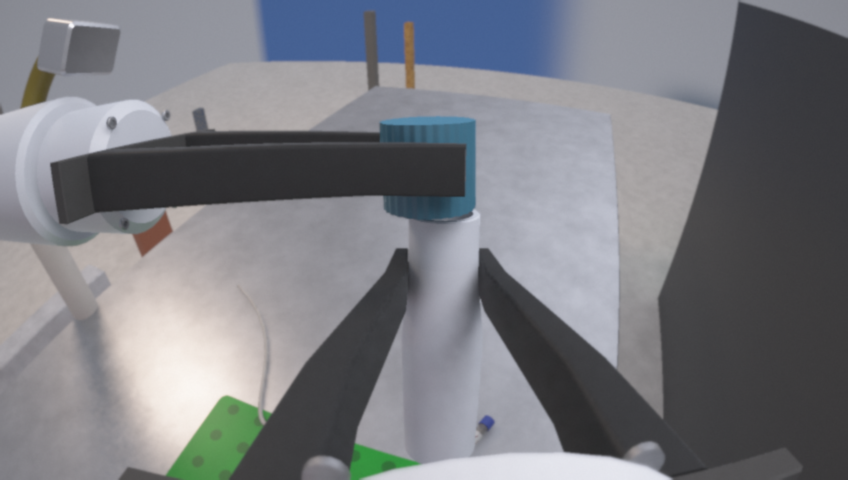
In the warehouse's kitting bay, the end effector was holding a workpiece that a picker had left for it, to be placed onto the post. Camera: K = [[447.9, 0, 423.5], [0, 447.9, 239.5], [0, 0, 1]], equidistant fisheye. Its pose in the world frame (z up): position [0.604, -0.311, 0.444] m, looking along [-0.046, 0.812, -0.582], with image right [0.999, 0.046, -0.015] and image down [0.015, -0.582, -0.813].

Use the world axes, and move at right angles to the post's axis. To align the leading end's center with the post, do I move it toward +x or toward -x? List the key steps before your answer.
Move to the right ≈ 4.9 mm, along [1.00, 0.02, -0.01]
Move further from the camera ≈ 5.9 mm, along [-0.02, 0.95, -0.30]
x: 4.9 × 1.0 + 5.9 × -0.02 = 4.8 mm
So: +x
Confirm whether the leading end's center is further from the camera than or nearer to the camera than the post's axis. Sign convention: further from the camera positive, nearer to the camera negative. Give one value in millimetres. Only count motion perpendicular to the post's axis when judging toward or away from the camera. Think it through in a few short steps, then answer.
Leading end at [429, 205], post at [444, 212]
Gap along the axis ≈ 3.9 mm
Pushed straight on, it lands at [429, 217]
Its miss has a component of 4.5 px nearer to the camera
Scale that way ≈ 0.76 px/mm
Offset = 4.5 / 0.76 = 5.9 mm
So: -5.9
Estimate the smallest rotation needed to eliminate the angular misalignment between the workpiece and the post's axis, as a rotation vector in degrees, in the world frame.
[-3, 1, 0]
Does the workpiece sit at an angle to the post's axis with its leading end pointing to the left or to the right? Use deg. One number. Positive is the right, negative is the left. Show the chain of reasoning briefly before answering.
Leading end at [429, 205]
20 mm back along its center line: [428, 145]
If it were straight, that would be at [429, 145]
The difference has a component of 1.6 px to the left
At about 3.14 px/mm, that's 1.6 / 3.14 = 0.5 mm
Its rear end leans asin(0.5 / 20) = 1° that way, so its leading end points to the right
So: +1
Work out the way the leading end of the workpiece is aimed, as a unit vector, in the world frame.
[0.03, -0.26, -0.97]
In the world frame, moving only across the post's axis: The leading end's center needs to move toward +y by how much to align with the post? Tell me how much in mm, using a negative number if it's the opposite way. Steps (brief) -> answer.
Move to the right ≈ 4.9 mm, along [1.00, 0.02, -0.01]
Move further from the camera ≈ 5.9 mm, along [-0.02, 0.95, -0.30]
y: 4.9 × 0.02 + 5.9 × 0.95 = 5.7 mm
So: +5.7
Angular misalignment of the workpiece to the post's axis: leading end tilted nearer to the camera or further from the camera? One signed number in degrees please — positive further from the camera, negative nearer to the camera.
+3
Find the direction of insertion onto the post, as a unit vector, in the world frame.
[0.00, -0.30, -0.95]
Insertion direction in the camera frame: [0.00, 0.95, 0.31]
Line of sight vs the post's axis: 75°
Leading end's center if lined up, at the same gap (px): [444, 201]
